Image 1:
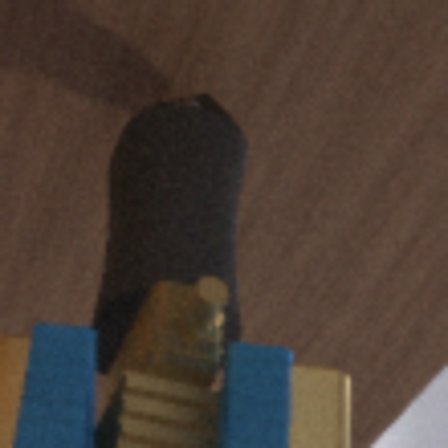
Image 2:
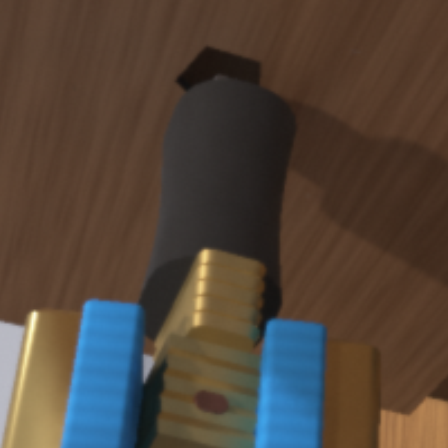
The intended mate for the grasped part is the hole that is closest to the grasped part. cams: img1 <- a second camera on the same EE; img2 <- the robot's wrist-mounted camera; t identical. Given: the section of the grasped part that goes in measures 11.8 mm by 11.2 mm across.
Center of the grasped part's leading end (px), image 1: (179, 129)
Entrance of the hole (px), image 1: (193, 125)
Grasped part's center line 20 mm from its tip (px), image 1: (170, 247)
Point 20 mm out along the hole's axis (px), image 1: (182, 239)
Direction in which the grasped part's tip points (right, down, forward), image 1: [0.07, -0.89, 0.46]
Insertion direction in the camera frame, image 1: [0.08, -0.88, 0.47]
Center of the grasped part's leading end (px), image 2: (232, 107)
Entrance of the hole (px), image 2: (221, 82)
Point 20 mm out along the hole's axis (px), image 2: (209, 196)
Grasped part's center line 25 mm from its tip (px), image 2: (214, 252)
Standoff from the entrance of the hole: 2.7 mm
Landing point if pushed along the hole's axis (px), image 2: (233, 93)
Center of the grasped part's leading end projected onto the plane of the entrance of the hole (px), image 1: (181, 115)
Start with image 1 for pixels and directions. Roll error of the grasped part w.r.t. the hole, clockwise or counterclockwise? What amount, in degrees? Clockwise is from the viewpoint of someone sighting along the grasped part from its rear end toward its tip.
Clockwise, 0.5°
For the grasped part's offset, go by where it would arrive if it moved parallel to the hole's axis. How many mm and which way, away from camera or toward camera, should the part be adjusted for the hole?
1.8 mm away from the camera.
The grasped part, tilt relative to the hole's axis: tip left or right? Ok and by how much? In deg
Left, 1.0°
